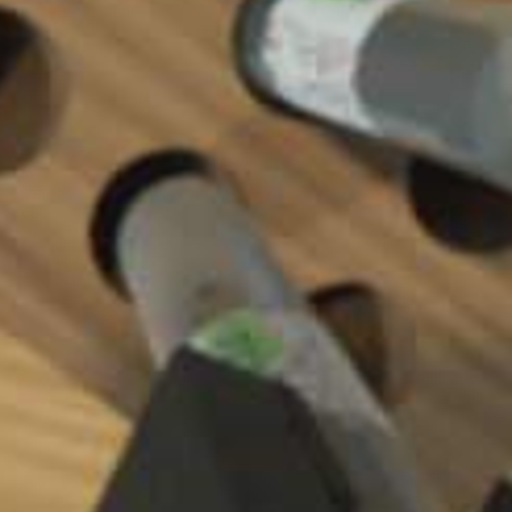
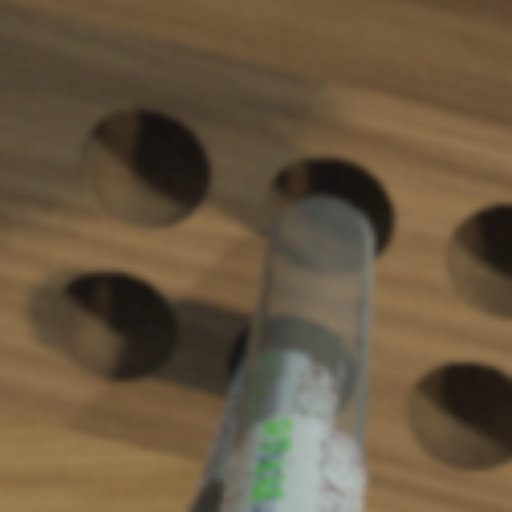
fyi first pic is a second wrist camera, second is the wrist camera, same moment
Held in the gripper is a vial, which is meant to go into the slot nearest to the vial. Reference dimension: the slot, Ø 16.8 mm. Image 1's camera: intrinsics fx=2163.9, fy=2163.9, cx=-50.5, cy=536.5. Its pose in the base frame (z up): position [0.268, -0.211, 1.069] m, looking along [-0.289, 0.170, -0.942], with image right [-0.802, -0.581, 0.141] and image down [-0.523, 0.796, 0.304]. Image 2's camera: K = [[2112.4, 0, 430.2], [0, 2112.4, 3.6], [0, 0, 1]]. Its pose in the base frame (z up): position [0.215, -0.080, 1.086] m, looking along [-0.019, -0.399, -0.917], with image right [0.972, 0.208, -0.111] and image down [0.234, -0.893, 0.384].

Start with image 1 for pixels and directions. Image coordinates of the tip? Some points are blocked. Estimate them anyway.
(185, 242)

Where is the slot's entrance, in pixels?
(169, 230)

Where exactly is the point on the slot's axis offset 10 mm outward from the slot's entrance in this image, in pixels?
(193, 248)

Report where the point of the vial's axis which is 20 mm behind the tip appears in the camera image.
(208, 288)

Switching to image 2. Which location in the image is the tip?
(320, 243)

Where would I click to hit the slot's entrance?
(328, 215)

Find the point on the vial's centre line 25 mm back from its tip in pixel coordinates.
(310, 338)

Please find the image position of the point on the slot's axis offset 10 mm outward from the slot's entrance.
(315, 255)

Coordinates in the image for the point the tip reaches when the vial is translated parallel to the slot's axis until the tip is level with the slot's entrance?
(329, 216)

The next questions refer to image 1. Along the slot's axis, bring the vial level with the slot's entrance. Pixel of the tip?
(168, 230)

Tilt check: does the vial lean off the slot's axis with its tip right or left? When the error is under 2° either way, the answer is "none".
Right

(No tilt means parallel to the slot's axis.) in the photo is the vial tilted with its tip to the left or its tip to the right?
right

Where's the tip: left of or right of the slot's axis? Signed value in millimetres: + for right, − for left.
-0.1

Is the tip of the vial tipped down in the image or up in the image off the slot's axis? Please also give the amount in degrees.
2° up

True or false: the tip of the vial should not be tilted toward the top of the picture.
True

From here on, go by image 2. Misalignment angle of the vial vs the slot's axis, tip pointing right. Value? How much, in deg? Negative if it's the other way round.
-5
